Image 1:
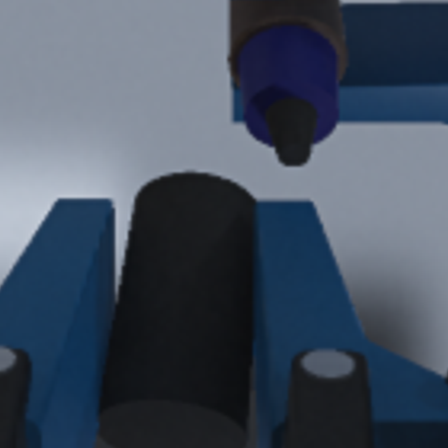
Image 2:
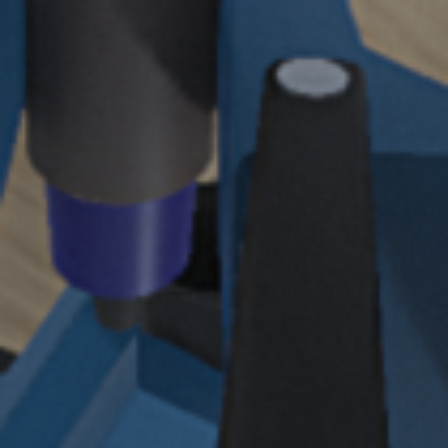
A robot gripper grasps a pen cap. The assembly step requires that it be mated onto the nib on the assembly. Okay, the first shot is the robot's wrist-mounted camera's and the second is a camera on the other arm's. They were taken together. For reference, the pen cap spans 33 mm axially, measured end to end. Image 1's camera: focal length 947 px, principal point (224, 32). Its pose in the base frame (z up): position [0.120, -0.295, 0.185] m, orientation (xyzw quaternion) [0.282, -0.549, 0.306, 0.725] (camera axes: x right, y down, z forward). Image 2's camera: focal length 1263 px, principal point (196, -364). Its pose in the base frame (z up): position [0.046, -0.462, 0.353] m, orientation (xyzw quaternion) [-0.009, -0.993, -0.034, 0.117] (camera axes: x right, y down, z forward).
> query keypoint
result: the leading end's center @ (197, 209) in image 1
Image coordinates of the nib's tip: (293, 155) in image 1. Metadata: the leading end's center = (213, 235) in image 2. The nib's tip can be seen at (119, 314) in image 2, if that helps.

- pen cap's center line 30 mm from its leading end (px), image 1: (173, 408)
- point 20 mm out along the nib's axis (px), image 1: (301, 272)
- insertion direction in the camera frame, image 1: [0.01, -0.64, 0.77]
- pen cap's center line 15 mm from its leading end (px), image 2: (221, 338)
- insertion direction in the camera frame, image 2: [0.02, -0.98, -0.21]
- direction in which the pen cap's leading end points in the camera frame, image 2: [-0.07, -0.96, -0.28]
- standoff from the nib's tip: 0.12 cm
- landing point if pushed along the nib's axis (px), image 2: (214, 226)
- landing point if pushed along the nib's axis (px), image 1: (197, 203)

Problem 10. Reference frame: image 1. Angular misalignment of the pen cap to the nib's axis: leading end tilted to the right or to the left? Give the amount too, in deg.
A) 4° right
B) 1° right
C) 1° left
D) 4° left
A

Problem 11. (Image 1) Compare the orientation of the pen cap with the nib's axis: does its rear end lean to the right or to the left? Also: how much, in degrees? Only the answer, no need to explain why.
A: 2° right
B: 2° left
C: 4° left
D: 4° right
C

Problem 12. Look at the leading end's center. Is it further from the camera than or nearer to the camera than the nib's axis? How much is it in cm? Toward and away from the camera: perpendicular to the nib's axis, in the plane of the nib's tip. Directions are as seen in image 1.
further, 1.01 cm

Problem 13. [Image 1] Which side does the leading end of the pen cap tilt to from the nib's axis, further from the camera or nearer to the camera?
nearer

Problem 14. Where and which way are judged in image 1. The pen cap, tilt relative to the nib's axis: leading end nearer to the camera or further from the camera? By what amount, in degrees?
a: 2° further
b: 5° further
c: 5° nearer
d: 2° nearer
c

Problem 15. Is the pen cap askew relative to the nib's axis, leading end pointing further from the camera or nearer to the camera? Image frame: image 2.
nearer
